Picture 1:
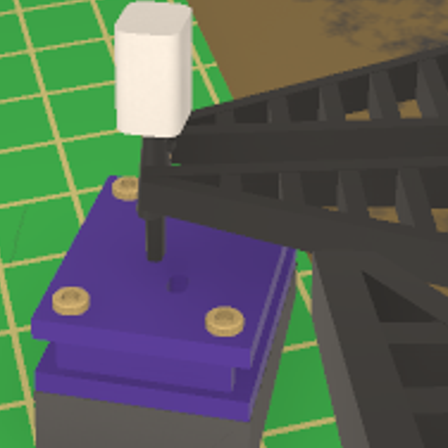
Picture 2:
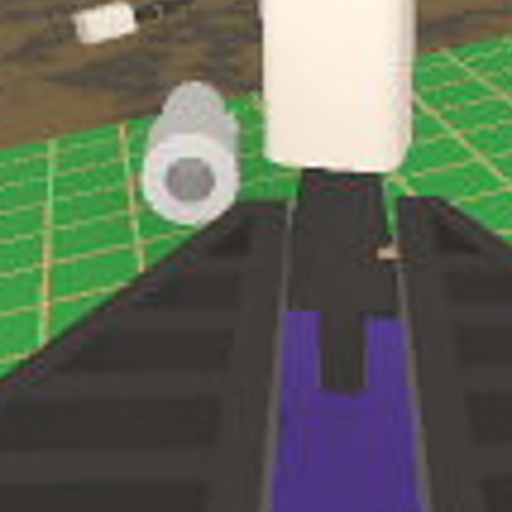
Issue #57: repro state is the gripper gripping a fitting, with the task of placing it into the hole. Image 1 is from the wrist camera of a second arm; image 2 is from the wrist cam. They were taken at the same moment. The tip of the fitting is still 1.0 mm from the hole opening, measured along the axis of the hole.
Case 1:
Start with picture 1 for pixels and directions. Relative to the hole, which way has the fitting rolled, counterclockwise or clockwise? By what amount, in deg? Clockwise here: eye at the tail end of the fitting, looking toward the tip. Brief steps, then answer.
Across its tip, its midline runs from (147, 253) to (164, 255)
Matched to the hole, that would run from (147, 253) to (164, 256)
So it's rolled about 0°
Answer: 0 deg

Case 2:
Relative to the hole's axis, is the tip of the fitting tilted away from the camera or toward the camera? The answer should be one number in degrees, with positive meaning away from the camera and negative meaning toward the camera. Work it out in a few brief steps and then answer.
Tip at (156, 254)
30 mm back along its center line: (154, 107)
If it were straight, that would be at (154, 107)
The difference has a component of 0.5 px away from the camera
At about 2.7 px/mm, that's 0.5 / 2.7 = 0.2 mm
Its tail end leans asin(0.2 / 30) = 0° that way
Answer: 0

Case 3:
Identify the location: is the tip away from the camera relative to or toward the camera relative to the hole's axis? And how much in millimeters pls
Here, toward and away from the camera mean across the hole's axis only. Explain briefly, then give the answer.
Picture 1: tip at (156, 254), hole at (177, 283)
Picture 2: tip at (340, 386), hole at (266, 415)
Let g be the gap along the axis, d the offset away from picture 1's camera, and s the offset to the right in picture 1
s ≈ -3.8 mm
In picture 1 it looks 5.2 mm out along the axis: 0.83 g + 0.56 d + 0.01 s = 5.2
In picture 2 it looks 8.2 mm across the axis (right is positive): 1.0 d - 0.08 s = 8.2
Solving: g = 1.0 mm, d = 7.9 mm
Answer: away, 7.9 mm

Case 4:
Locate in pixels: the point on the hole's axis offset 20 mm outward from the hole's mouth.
(177, 186)

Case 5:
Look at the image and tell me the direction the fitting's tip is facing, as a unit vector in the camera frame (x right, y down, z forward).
[0.01, 0.88, 0.48]

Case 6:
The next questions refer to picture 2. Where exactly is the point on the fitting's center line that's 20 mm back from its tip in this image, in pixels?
(340, 219)

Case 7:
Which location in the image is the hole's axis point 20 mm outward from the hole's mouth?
(259, 245)

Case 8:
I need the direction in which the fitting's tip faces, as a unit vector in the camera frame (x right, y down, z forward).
[0.00, 0.93, 0.36]

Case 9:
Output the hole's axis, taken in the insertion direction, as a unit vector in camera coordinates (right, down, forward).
[0.01, 0.94, 0.35]

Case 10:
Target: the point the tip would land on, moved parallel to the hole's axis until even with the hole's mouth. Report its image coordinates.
(341, 393)

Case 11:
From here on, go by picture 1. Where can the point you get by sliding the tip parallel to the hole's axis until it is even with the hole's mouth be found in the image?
(156, 259)
